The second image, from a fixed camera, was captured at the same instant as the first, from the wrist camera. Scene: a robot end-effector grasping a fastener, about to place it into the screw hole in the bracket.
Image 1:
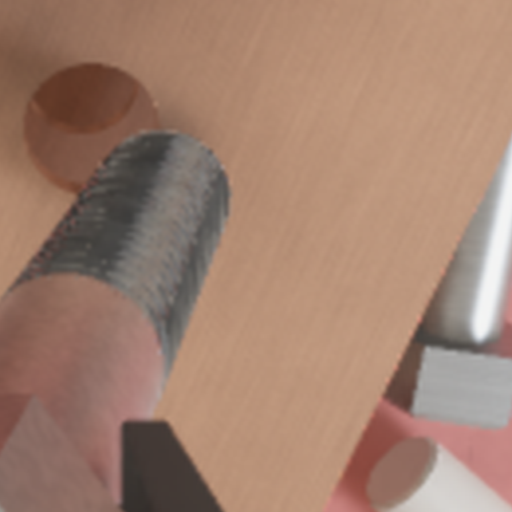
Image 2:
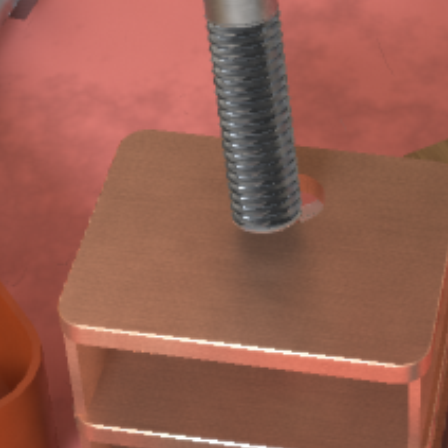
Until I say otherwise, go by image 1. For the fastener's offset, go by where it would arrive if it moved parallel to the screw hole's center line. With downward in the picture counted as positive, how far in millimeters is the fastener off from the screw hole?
+7.9 mm

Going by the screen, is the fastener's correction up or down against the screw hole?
The correction is up on the screen.

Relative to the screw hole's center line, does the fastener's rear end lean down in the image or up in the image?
down

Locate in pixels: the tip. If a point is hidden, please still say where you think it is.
(164, 191)

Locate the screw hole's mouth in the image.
(91, 130)

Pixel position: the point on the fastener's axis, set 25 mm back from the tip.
(134, 245)

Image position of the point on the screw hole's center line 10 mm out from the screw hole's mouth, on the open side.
(93, 145)

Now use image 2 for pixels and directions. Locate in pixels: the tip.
(267, 215)

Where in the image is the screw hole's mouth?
(289, 197)

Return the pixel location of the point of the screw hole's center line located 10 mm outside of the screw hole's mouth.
(288, 171)

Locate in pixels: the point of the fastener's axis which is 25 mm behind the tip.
(257, 136)

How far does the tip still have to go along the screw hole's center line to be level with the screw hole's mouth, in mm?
4.8 mm

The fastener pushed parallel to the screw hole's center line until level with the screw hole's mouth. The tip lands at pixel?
(268, 228)

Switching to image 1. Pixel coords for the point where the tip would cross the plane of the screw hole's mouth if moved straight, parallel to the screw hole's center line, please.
(161, 182)
